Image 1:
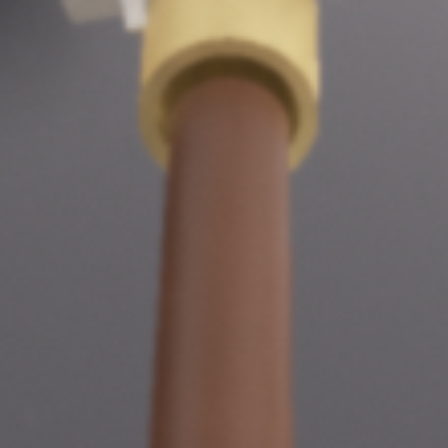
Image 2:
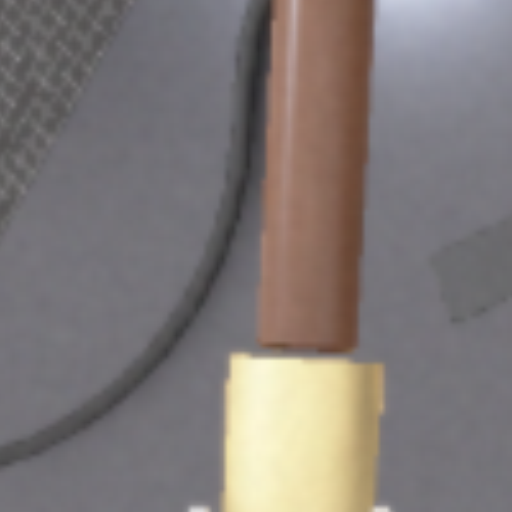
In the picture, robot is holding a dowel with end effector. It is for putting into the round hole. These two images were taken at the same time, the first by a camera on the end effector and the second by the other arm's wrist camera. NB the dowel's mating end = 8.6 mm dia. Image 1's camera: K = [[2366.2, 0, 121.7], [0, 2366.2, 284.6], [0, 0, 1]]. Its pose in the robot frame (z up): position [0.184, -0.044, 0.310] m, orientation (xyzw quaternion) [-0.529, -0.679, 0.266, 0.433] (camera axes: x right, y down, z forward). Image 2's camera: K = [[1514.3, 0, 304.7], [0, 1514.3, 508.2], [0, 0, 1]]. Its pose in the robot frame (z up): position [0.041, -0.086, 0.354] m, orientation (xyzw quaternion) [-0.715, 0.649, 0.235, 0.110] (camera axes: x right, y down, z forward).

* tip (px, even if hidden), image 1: [228, 126]
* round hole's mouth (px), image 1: [228, 116]
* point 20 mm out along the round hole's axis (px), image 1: [224, 273]
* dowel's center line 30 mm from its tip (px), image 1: [222, 376]
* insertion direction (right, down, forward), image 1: [0.05, -0.57, 0.82]
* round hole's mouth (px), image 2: [306, 360]
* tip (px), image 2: [306, 351]
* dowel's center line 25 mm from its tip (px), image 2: [322, 54]
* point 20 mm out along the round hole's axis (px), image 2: [318, 123]
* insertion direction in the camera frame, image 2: [-0.05, 0.99, 0.09]
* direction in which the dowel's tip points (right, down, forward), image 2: [-0.05, 0.99, 0.10]
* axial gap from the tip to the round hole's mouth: 1 mm
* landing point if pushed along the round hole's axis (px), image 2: [306, 360]
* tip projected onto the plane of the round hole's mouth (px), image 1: [229, 120]

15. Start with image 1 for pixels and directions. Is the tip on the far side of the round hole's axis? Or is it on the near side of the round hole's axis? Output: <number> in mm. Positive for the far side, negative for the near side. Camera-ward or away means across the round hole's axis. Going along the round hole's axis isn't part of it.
0
